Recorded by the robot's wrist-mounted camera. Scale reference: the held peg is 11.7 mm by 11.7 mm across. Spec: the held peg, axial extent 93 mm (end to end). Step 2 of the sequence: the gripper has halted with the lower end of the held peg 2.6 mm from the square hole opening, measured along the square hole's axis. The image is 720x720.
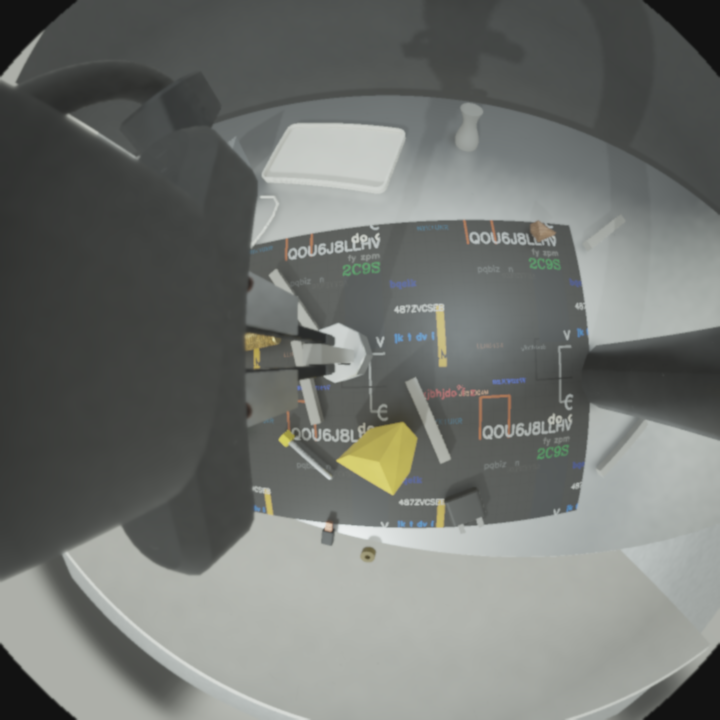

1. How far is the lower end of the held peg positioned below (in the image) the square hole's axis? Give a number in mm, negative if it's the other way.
-2
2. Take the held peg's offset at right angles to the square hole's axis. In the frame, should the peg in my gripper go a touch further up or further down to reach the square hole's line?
down
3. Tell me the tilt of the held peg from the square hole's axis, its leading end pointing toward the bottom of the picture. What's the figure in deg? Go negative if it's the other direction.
-1
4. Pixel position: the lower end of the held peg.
(347,356)
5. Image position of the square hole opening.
(344,358)
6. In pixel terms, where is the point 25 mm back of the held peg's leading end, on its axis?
(340,355)
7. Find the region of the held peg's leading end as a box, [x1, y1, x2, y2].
[341, 349, 353, 362]
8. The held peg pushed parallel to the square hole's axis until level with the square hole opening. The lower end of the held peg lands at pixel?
(348,356)
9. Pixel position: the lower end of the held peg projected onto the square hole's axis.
(343,358)
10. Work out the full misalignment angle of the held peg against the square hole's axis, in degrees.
1°
